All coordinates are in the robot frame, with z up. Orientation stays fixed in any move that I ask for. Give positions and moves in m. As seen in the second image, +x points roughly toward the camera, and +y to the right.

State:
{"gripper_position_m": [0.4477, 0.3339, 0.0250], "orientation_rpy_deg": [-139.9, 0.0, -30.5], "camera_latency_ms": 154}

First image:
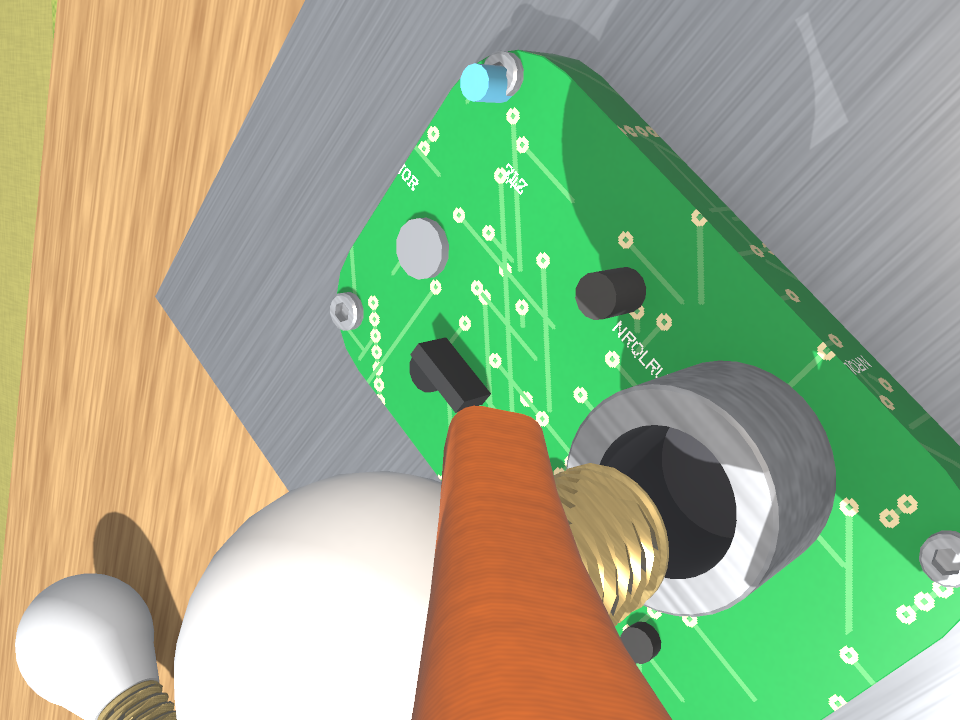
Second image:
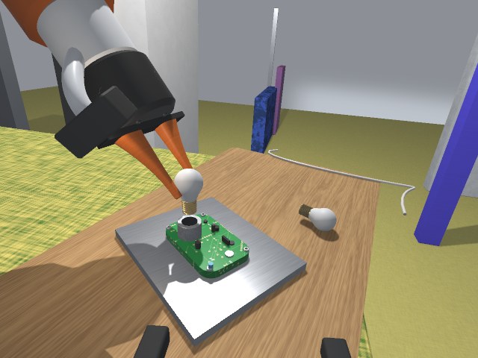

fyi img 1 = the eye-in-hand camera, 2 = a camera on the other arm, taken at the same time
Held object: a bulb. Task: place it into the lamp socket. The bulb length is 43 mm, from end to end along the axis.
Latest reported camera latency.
154 ms
